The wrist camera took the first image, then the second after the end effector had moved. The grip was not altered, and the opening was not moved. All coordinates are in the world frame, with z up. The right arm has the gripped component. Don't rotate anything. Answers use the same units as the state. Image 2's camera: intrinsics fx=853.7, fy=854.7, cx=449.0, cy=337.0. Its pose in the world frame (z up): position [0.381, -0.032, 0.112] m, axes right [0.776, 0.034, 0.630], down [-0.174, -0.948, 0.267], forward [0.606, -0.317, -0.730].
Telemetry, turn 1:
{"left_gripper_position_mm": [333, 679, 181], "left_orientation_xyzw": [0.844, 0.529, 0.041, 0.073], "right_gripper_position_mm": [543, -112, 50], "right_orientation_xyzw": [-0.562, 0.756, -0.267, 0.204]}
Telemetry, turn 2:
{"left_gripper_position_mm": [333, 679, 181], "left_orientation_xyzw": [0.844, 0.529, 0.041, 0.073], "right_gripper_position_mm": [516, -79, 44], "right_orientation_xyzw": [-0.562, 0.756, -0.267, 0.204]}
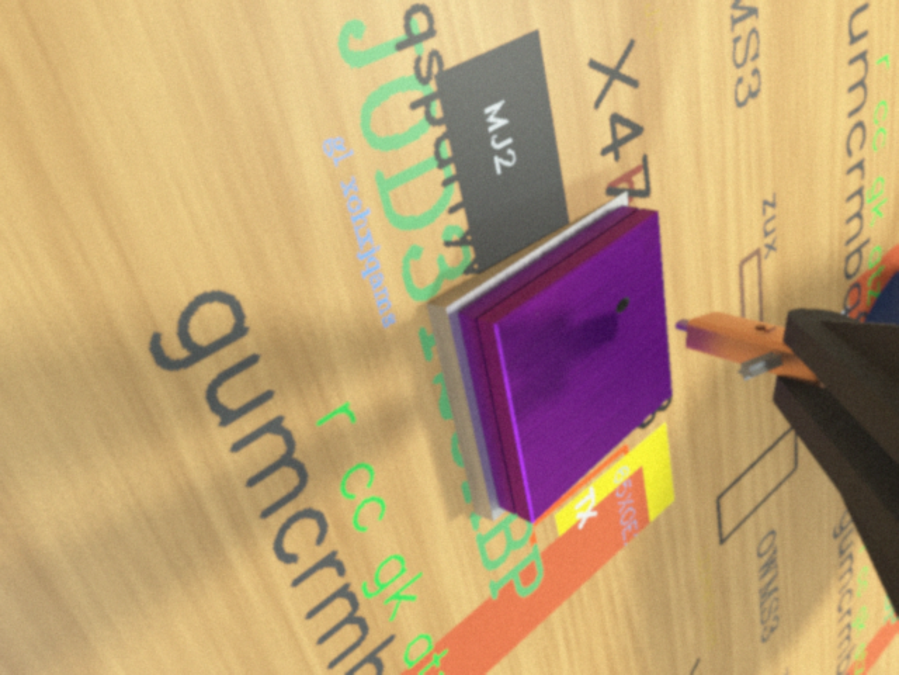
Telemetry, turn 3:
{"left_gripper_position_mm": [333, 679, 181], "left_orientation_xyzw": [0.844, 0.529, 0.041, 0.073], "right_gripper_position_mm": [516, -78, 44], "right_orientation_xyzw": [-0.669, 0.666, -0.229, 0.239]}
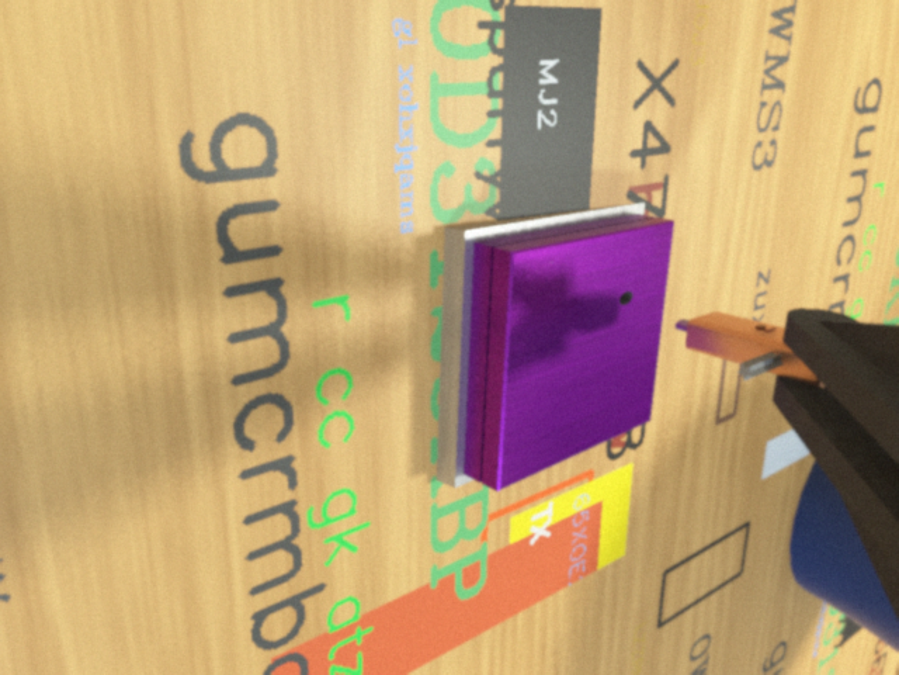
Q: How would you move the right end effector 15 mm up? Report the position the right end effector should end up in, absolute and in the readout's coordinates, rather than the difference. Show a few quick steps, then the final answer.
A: Now at [516, -78, 44]
Move by [0, 0, 15]
x: 516 + 0 = 516
y: -78 + 0 = -78
z: 44 + 15 = 59
Final answer: [516, -78, 59]
